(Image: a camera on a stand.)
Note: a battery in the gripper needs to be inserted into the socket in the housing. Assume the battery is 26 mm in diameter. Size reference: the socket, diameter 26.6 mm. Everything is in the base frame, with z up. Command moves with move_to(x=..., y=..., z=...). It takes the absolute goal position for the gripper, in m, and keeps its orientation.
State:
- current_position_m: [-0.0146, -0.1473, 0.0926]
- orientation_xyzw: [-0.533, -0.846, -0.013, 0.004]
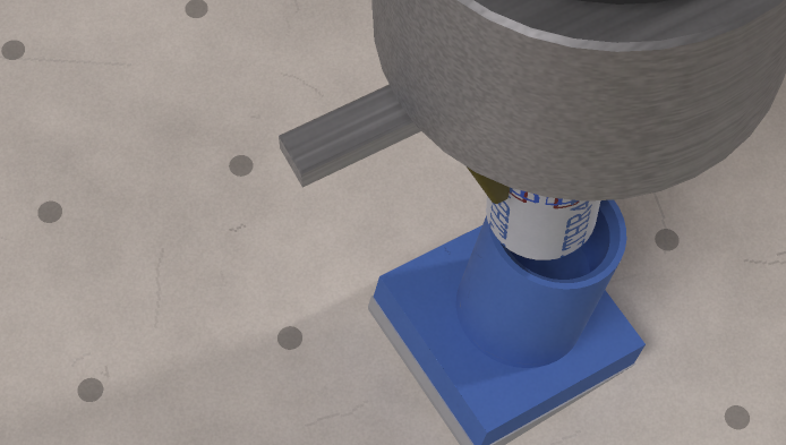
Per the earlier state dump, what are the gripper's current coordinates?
[-0.0146, -0.1473, 0.0926]
